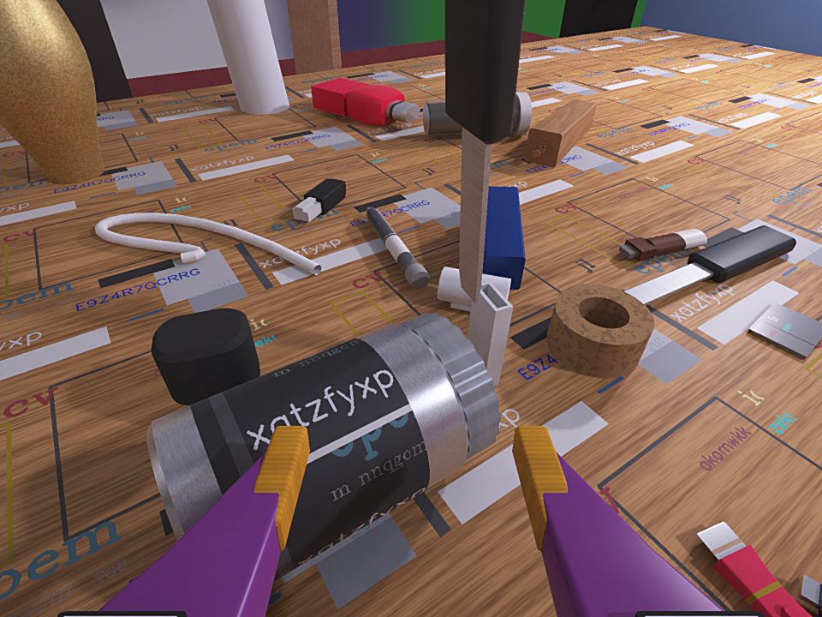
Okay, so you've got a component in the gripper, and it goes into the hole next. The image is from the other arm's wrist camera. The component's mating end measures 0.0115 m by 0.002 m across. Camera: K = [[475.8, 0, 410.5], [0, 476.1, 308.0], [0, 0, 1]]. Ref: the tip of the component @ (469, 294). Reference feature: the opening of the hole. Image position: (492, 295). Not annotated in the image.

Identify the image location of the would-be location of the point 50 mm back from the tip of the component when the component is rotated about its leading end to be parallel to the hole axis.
(483, 163)
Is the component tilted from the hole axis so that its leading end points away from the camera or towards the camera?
away
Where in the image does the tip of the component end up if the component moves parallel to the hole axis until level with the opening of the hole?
(468, 296)
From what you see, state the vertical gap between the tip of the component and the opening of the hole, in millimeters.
1 mm
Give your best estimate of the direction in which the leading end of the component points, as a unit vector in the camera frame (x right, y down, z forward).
[0.06, 0.67, 0.74]
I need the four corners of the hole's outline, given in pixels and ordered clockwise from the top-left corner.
(478, 286), (488, 283), (507, 305), (497, 308)
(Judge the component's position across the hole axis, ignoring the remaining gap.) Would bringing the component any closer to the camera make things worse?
Yes
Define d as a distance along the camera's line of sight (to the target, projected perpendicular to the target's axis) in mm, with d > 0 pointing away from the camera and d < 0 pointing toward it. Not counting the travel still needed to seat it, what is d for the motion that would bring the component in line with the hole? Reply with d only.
3
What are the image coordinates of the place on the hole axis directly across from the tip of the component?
(493, 293)
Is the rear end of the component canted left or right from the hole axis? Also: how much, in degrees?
left, 2.2°
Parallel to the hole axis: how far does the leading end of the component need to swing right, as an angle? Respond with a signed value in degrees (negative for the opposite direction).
-2.2
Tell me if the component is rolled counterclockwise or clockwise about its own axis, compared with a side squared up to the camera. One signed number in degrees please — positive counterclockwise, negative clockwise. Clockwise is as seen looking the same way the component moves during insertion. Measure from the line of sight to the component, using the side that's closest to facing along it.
34.4
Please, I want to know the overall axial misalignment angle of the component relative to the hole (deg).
9.5°
